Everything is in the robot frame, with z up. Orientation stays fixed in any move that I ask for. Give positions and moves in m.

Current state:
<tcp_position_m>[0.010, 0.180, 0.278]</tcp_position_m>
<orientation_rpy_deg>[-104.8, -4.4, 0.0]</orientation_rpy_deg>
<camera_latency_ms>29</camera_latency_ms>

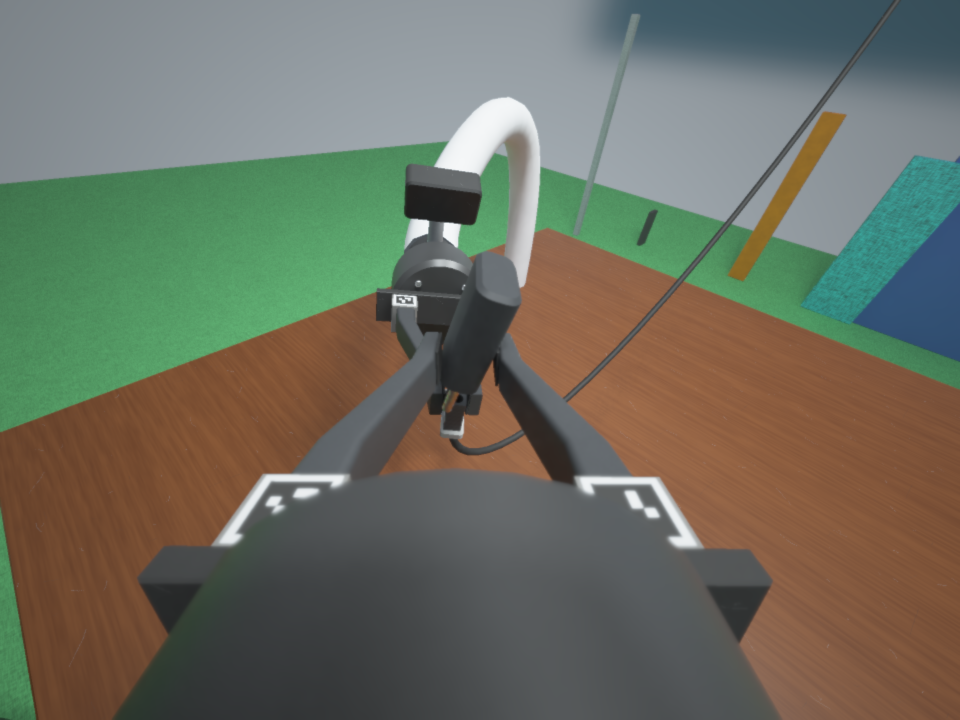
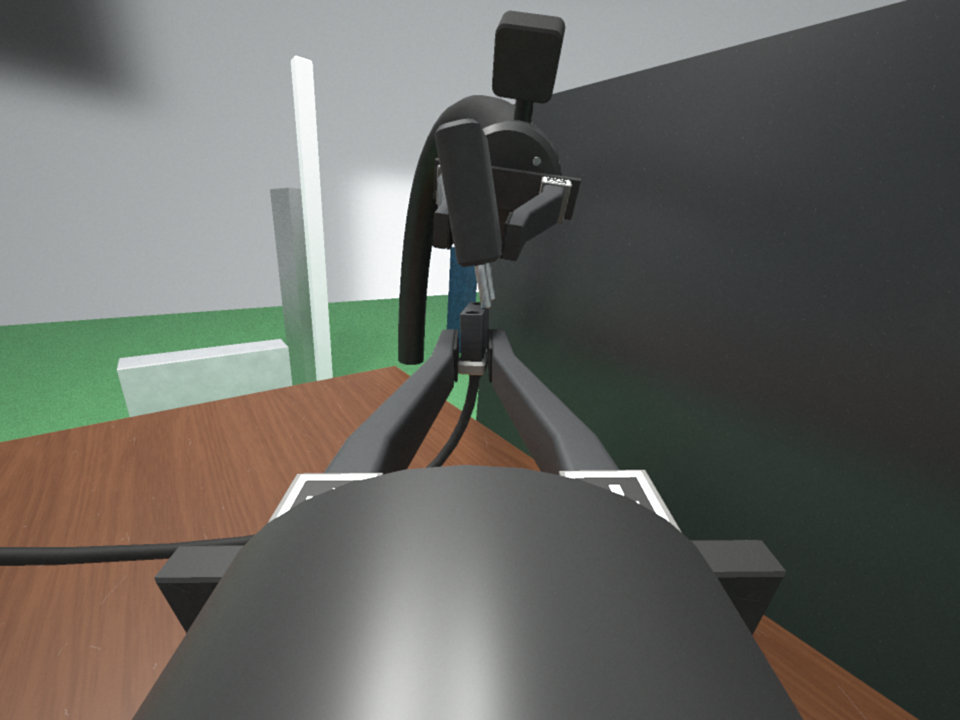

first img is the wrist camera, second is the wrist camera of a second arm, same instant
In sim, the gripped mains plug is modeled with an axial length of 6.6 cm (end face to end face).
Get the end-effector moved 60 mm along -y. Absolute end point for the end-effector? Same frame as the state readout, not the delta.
[0.010, 0.120, 0.278]

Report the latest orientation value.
[-104.8, -4.4, 0.0]
